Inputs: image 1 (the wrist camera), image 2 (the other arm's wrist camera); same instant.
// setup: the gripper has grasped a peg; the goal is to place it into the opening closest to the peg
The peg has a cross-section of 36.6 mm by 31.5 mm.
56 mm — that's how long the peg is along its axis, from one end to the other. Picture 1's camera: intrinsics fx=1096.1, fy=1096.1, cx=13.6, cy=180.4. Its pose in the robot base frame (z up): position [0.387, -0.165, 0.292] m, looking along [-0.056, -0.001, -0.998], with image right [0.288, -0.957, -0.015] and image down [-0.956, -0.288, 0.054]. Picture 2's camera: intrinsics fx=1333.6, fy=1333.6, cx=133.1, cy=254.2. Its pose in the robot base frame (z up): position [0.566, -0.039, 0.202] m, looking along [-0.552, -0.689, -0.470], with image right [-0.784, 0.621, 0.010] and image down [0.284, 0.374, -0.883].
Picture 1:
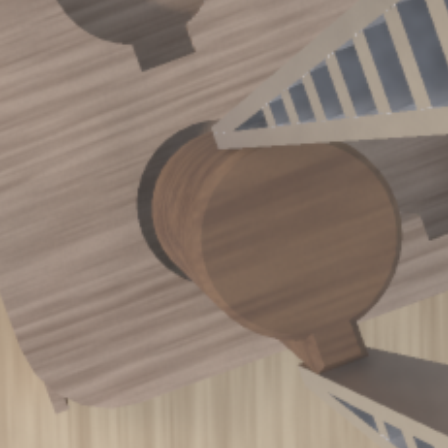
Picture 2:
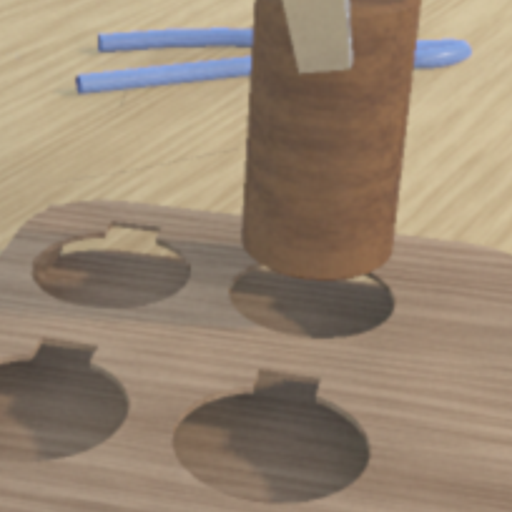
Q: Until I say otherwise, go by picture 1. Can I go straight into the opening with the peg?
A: Yes. It's lined up and straight, so push it straight in.

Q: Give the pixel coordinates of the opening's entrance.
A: (220, 203)

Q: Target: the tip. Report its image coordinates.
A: (230, 207)

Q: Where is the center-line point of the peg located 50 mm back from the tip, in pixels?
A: (288, 233)

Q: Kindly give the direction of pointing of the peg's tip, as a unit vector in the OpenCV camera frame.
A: [0.01, -0.06, 1.00]

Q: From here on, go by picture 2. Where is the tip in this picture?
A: (316, 247)

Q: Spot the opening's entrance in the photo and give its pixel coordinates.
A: (311, 295)

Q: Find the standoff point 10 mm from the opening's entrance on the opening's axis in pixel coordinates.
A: (314, 253)

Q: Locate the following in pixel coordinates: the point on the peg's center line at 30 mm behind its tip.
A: (327, 113)

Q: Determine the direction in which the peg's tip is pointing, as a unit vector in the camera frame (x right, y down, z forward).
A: [-0.01, 0.88, 0.47]

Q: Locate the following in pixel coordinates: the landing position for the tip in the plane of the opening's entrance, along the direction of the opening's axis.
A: (312, 295)

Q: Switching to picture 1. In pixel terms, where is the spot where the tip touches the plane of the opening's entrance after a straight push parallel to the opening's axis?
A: (220, 203)

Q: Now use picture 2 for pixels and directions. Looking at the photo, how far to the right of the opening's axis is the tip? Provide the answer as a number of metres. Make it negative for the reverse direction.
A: 0.000
